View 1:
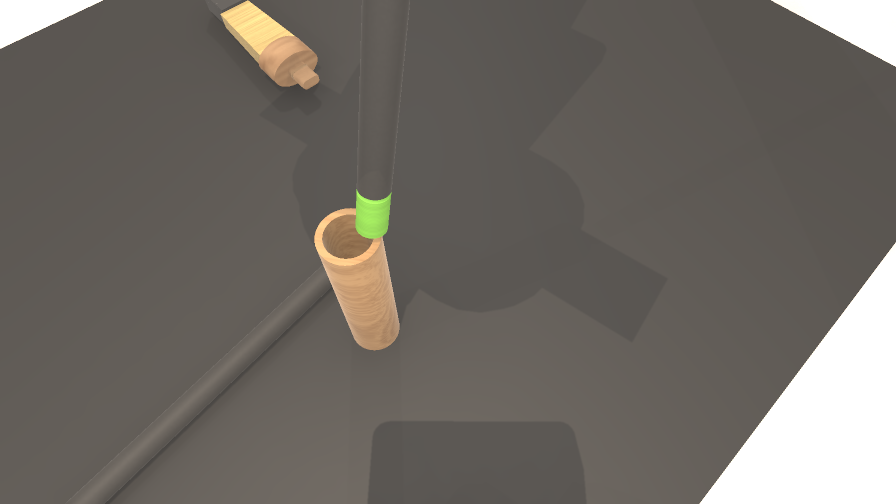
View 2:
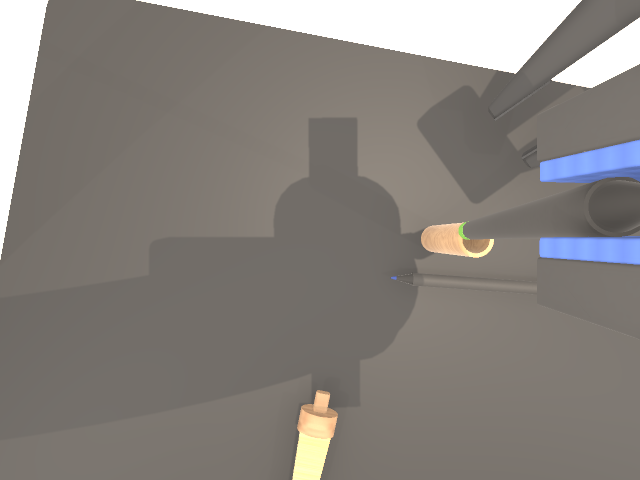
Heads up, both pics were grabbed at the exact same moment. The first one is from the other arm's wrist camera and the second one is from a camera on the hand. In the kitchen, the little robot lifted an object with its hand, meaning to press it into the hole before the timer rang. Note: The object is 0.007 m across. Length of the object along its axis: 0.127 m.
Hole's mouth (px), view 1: (348, 236)
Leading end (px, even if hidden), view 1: (371, 229)
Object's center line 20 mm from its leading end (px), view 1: (375, 160)
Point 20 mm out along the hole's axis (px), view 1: (331, 181)
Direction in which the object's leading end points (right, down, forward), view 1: [-0.15, 0.63, 0.76]
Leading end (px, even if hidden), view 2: (467, 230)
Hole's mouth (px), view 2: (476, 239)
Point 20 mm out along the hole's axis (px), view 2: (499, 239)
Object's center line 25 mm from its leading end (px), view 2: (478, 229)
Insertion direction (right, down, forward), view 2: [-0.01, -0.01, 1.00]
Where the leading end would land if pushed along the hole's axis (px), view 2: (466, 230)
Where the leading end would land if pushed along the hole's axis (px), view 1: (372, 231)

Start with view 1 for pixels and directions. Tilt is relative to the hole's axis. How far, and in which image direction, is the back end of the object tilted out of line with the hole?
11° to the right

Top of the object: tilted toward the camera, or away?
Away

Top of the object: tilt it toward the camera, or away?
Toward

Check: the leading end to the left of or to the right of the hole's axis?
Right

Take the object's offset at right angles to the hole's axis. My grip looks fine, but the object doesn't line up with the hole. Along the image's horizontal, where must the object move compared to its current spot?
To the left of it.

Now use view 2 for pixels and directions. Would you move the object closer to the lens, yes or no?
No

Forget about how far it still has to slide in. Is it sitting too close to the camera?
Yes
